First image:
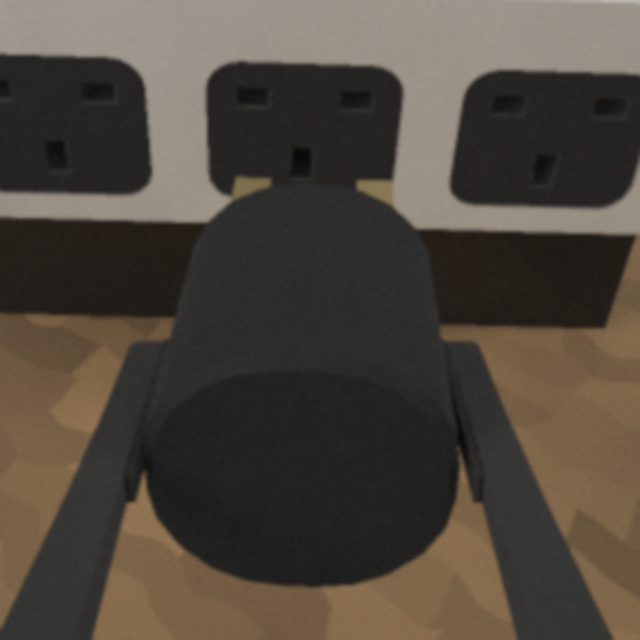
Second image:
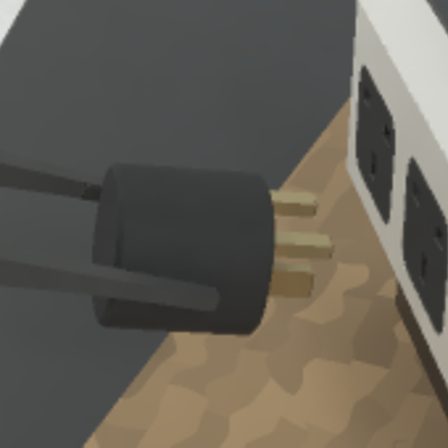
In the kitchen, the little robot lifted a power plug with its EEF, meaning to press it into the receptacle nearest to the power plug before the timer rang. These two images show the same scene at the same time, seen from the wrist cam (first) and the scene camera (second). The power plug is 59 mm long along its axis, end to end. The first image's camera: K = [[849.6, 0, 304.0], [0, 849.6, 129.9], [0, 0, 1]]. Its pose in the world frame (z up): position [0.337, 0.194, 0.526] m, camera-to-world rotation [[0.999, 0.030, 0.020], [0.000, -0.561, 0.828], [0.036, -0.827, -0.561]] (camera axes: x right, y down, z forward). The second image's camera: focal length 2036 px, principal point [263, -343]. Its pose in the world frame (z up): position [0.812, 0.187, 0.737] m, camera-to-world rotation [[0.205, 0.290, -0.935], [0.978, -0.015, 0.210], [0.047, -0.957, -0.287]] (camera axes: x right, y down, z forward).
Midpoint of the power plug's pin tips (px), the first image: [313, 231]
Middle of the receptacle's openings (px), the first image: [303, 136]
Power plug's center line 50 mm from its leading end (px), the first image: [302, 434]
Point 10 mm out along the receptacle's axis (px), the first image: [302, 163]
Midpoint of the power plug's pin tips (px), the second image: [316, 257]
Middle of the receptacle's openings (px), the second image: [424, 244]
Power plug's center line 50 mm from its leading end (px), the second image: [136, 245]
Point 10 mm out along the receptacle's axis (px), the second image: [390, 247]
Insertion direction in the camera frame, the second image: [0.98, -0.02, 0.21]
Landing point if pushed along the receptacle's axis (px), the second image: [426, 248]
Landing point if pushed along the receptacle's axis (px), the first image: [312, 136]

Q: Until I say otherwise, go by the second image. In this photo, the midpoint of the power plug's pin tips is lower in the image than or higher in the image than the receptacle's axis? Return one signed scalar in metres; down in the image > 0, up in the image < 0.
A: +0.001

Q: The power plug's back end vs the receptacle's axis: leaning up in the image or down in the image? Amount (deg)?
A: Up, 8°

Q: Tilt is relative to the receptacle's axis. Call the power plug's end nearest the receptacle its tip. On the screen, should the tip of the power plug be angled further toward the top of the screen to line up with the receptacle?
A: Yes

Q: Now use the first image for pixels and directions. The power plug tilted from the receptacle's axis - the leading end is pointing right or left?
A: Right

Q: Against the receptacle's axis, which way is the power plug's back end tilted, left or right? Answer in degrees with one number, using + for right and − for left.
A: -2
